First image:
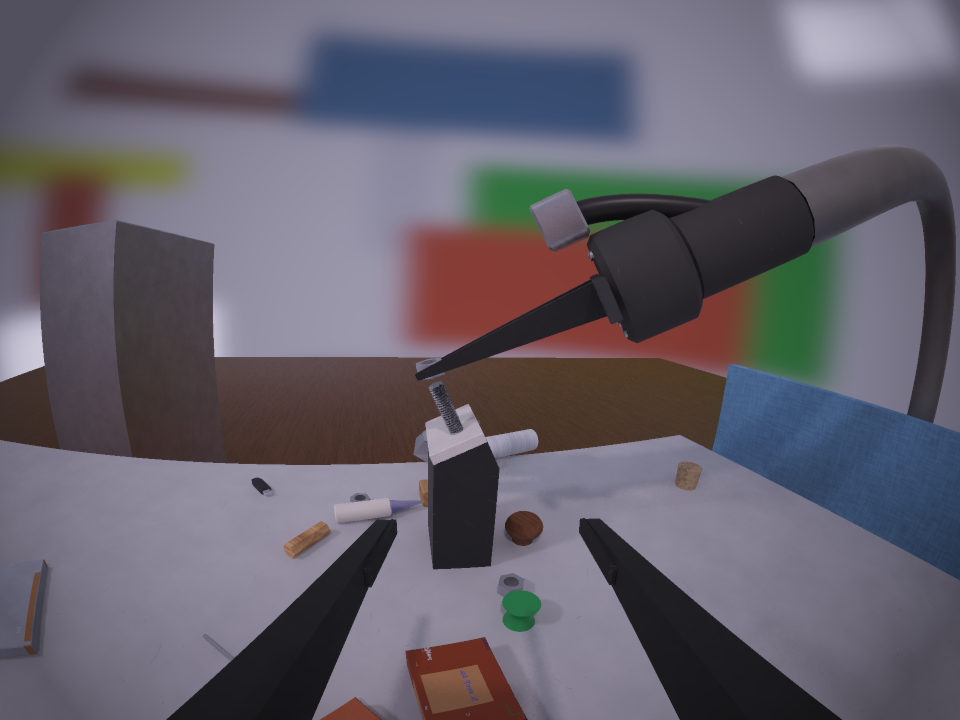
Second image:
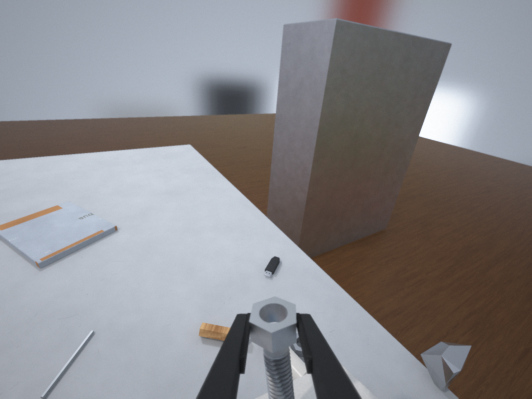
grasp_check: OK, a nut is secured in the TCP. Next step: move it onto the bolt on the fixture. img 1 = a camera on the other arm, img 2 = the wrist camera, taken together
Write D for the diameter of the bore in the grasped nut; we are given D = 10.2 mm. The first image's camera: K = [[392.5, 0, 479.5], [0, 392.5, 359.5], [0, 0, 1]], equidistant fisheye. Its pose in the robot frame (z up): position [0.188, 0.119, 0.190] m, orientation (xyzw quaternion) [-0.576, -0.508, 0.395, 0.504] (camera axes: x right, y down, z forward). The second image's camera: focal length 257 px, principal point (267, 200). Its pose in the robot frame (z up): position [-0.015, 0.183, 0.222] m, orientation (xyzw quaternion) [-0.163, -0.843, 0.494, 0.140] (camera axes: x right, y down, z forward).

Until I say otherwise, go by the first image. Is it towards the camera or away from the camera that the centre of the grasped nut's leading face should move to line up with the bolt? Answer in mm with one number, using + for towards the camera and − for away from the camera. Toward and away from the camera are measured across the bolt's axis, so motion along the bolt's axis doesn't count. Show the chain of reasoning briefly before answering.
The first image: leading end at (431, 375), bolt at (435, 384)
The second image: leading end at (274, 332), bolt at (276, 348)
Let g be the gap along the axis, d the offset away from the first image's camera, and s the offset to the right in the first image
s ≈ 0.0 mm
In the first image it looks 6.1 mm out along the axis: 0.97 g + 0.25 d = 6.1
In the second image it looks 0.0 mm across the axis (right is positive): 0.91 d + 0.41 s = 0.0
Solving: g = 6.3 mm, d = 0.0 mm
Final answer: 0.0
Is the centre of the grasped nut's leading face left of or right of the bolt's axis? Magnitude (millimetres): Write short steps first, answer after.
Leading end at (431, 375), bolt at (435, 384)
Gap along the axis ≈ 6.3 mm
Pushed straight on, it lands at (435, 384)
Its miss has a component of 0.1 px right
Scale that way ≈ 1.61 px/mm
Offset = 0.1 / 1.61 = 0.1 mm
Final answer: 0.1 mm right
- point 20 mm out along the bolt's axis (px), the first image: (422, 355)
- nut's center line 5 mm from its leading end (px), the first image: (429, 367)
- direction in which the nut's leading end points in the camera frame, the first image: [0.18, 0.95, 0.24]
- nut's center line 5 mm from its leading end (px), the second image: (273, 320)
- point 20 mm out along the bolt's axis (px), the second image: (270, 296)
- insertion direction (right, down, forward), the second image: [0.11, 0.99, 0.09]
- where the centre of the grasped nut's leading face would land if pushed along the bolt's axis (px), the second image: (276, 348)
